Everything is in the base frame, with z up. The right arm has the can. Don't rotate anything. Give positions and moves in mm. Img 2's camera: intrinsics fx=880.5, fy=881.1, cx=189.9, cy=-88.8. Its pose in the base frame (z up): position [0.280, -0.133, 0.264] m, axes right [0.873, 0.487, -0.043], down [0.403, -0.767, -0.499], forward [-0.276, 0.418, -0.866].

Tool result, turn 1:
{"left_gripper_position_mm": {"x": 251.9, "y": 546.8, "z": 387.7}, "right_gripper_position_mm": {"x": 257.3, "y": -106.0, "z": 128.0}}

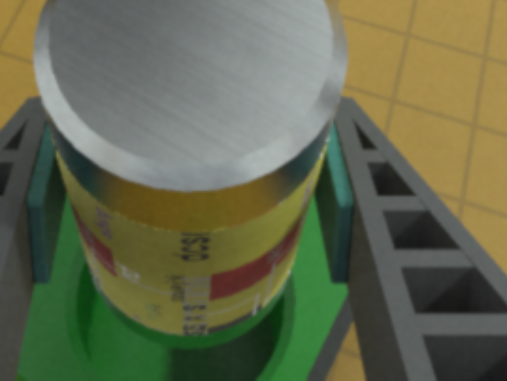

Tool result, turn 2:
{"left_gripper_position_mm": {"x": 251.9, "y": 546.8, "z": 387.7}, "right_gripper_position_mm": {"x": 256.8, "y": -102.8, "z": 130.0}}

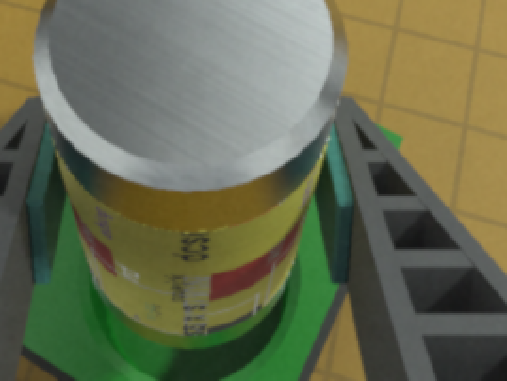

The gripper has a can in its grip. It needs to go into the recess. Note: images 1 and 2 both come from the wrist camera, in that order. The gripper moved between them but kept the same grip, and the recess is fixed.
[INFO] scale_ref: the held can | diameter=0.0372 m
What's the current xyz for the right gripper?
{"x": 256.8, "y": -102.8, "z": 130.0}
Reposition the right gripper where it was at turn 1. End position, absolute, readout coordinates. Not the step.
{"x": 257.3, "y": -106.0, "z": 128.0}
